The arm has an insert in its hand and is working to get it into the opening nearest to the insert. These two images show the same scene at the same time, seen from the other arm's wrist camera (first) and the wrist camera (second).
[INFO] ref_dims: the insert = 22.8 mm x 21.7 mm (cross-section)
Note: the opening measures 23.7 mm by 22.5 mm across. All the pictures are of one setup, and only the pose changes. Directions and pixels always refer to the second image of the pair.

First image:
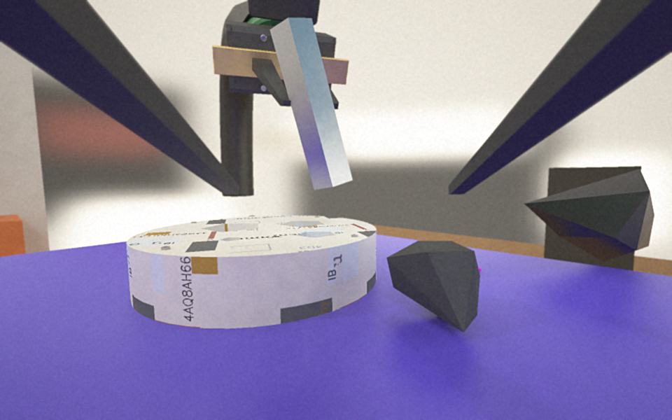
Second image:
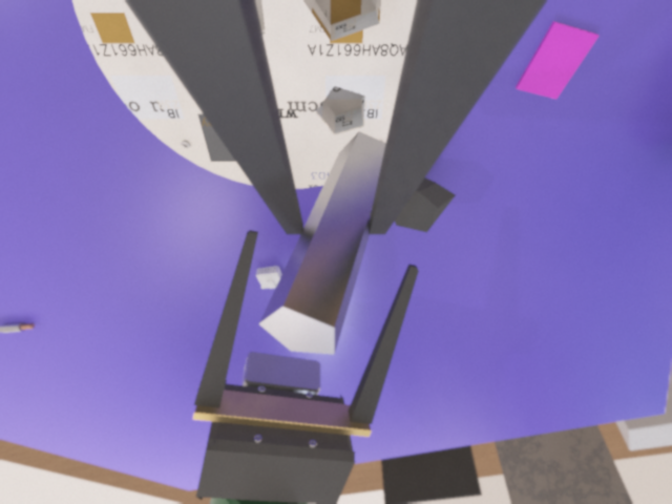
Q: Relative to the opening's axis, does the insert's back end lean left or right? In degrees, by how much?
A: 15° left
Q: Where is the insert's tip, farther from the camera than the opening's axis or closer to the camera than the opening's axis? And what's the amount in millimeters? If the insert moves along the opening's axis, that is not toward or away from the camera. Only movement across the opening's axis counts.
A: 6.2 mm farther
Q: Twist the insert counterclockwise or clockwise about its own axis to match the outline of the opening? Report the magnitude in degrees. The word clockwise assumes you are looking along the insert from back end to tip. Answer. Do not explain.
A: 0°
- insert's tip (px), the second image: [366, 156]
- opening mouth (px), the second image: [342, 111]

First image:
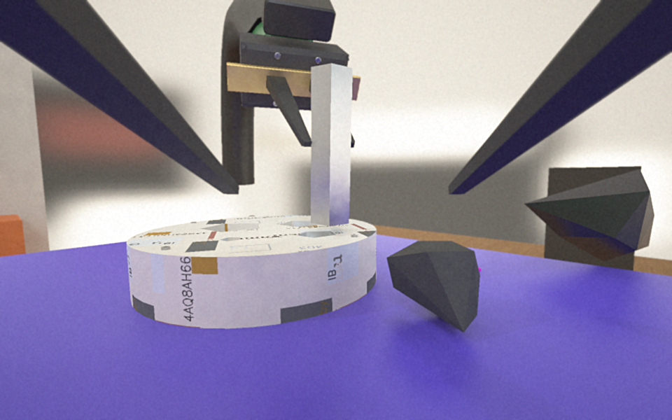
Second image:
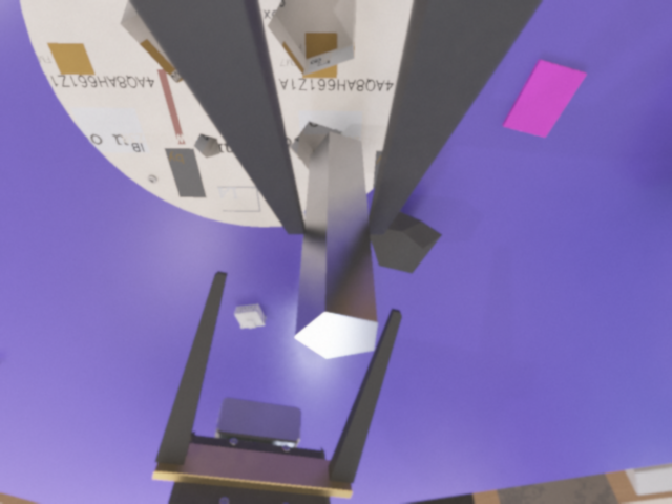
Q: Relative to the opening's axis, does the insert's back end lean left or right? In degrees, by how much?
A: 1° right
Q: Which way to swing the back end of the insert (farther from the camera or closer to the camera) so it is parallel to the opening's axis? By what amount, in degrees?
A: 4° closer
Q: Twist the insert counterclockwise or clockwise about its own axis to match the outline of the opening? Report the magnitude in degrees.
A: 1° clockwise
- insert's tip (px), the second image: [338, 155]
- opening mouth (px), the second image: [318, 147]

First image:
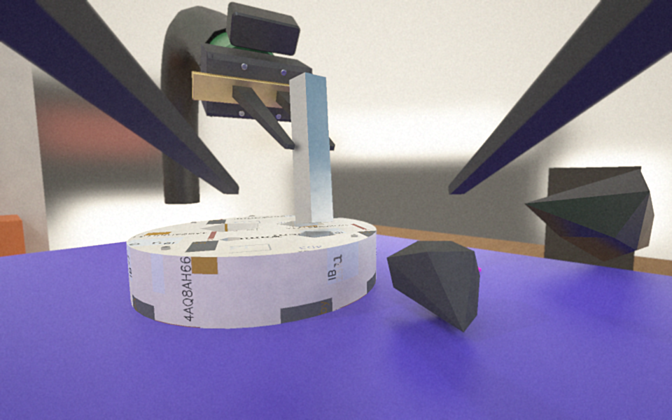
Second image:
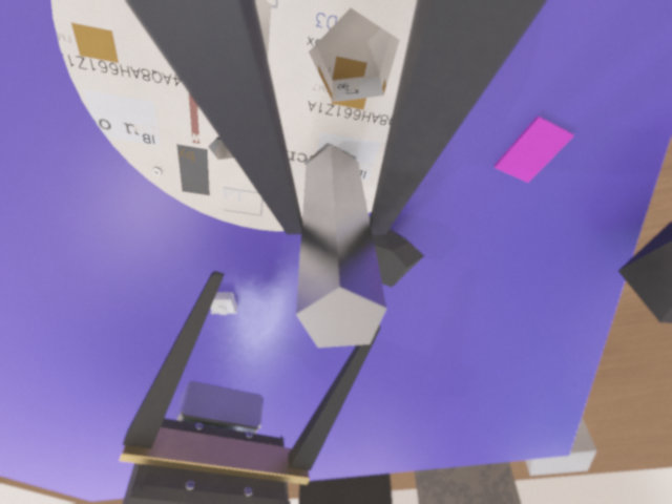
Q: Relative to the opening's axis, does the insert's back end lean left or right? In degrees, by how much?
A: 2° right
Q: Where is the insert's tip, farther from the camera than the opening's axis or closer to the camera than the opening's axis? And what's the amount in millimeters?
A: 2.4 mm closer
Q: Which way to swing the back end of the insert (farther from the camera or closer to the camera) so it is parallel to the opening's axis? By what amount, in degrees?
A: 9° farther
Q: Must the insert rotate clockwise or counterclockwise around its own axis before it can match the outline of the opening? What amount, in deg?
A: 4° counterclockwise
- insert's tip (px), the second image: [332, 171]
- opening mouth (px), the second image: [331, 167]

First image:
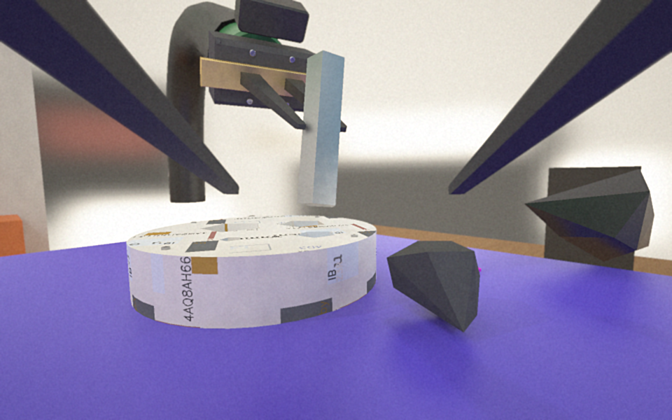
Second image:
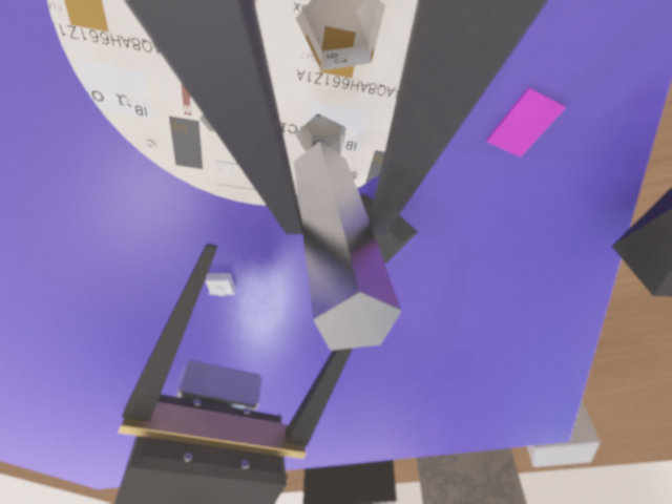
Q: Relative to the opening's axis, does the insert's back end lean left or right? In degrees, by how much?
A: 8° right
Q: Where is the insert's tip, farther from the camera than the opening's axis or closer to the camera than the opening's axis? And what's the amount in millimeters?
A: 3.8 mm farther
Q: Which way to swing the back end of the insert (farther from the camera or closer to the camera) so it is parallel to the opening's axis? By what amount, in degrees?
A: 7° farther
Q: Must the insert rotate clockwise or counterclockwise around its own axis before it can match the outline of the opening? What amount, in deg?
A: 9° counterclockwise
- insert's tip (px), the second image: [320, 167]
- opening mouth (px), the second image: [322, 138]

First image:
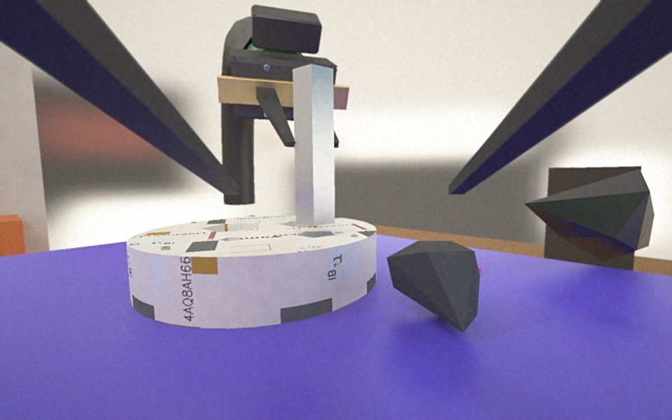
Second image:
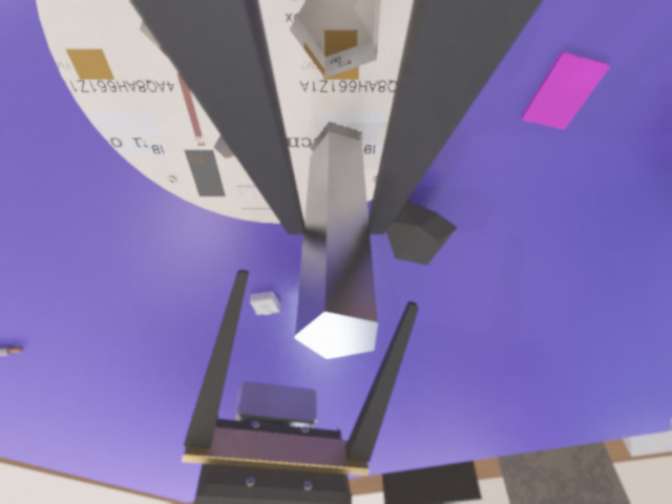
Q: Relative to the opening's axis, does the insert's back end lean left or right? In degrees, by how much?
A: 0°
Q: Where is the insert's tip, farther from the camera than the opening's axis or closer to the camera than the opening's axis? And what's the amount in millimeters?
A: 0.0 mm
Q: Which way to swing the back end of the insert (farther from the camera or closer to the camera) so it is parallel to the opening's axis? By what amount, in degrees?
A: 0°
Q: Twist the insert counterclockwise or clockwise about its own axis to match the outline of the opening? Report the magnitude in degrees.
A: 0°
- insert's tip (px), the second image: [338, 155]
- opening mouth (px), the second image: [338, 147]

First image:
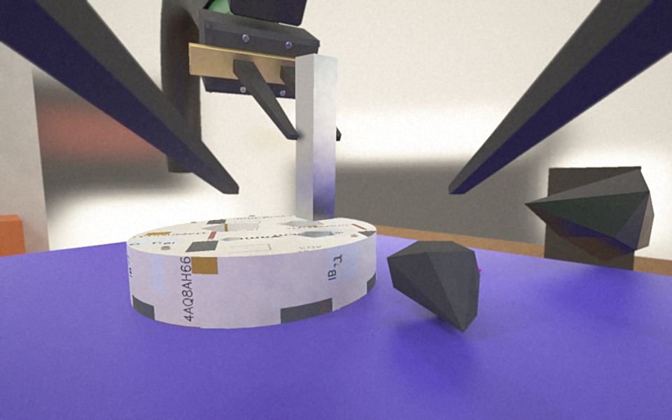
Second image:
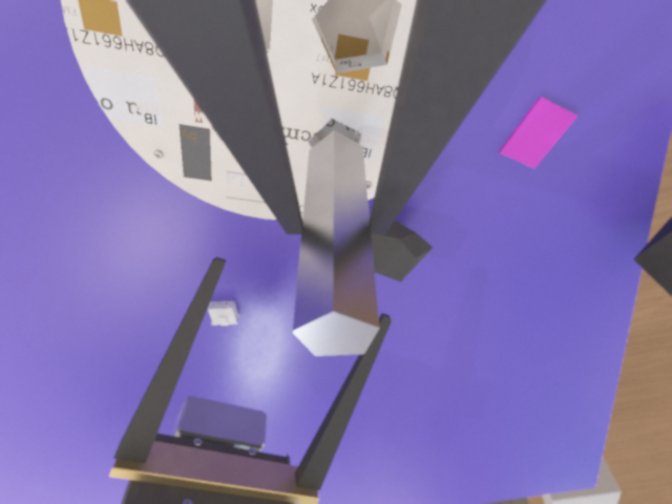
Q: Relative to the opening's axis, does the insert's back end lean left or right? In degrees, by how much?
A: 2° left
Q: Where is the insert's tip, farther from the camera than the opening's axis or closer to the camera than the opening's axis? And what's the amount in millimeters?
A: 0.2 mm closer
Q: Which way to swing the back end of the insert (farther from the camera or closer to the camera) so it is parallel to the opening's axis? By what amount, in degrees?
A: 7° closer
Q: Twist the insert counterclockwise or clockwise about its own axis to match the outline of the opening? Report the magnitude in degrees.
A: 3° counterclockwise
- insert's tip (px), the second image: [336, 155]
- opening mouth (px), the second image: [336, 145]
